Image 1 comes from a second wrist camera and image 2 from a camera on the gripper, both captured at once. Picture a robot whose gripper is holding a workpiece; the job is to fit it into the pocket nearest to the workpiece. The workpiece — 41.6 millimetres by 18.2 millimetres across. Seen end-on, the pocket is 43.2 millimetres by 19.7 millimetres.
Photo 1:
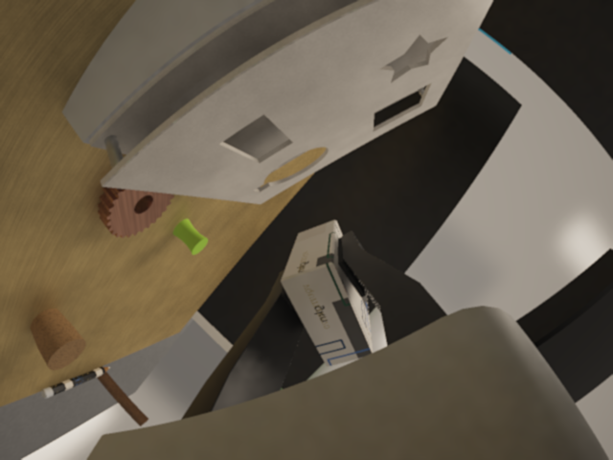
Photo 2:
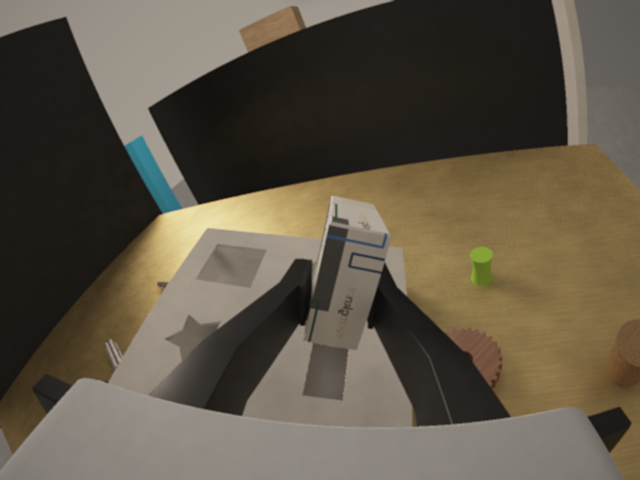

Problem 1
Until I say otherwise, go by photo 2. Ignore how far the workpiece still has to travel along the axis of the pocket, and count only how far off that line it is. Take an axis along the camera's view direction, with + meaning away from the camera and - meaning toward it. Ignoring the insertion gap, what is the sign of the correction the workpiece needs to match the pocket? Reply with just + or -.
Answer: +

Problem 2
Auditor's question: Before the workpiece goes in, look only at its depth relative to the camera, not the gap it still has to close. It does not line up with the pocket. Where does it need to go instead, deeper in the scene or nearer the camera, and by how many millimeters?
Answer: Deeper in the scene, 8 mm

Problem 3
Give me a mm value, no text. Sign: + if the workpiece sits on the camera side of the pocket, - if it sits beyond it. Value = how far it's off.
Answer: 8

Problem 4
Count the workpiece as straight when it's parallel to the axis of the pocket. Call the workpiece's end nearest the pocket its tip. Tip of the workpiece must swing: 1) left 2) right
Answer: 2

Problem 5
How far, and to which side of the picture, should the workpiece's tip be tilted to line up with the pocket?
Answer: 9° to the right

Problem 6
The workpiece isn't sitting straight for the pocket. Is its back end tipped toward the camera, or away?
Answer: Away

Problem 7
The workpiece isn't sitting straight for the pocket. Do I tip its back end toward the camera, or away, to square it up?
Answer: Toward

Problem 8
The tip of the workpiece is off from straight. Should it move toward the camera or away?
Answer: away

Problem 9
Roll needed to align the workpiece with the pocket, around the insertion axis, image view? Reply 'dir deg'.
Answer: cw 3

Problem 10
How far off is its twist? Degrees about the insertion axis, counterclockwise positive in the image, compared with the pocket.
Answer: +3
